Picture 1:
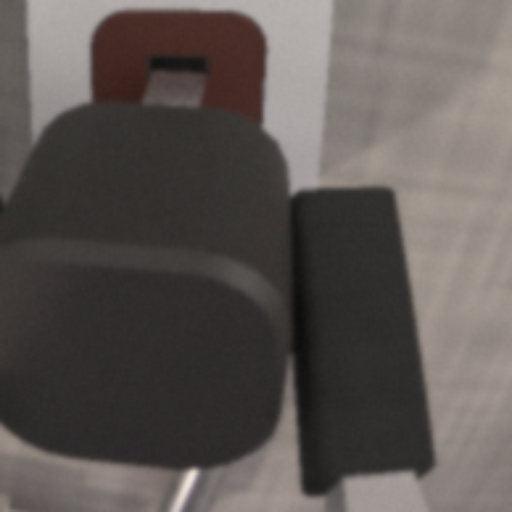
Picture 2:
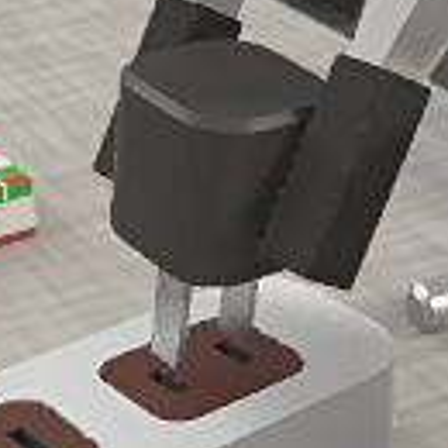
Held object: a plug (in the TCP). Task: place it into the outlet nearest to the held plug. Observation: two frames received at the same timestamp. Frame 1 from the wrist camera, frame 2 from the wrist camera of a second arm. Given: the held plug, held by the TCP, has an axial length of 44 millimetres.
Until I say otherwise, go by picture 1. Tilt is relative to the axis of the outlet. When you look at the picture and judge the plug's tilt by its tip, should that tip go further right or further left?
The tip should go further left.
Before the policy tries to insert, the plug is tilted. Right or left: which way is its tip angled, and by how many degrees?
Right, 6 degrees
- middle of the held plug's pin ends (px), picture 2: [200, 348]
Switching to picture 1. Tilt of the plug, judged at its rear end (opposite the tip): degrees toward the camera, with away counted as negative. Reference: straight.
-4°
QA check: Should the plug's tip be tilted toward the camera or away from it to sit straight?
The tip should be tilted 4° away from the camera.
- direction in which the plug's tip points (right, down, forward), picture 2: [-0.08, 0.86, 0.51]
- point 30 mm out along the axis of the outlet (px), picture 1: [180, 237]
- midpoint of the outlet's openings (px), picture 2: [201, 366]
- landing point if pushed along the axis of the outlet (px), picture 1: [177, 112]
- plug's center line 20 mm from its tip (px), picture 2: [213, 232]
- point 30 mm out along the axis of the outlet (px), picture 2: [194, 186]
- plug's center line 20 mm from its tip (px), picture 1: [158, 213]
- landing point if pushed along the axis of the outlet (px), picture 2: [201, 366]
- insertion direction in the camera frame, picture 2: [0.04, 0.88, 0.47]
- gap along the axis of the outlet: 3.1 mm
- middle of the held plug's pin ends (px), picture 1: [177, 122]
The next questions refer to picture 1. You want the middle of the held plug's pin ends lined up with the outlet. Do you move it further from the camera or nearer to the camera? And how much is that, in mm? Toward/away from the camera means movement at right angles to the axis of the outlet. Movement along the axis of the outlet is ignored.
0.0 mm
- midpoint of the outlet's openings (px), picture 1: [177, 112]
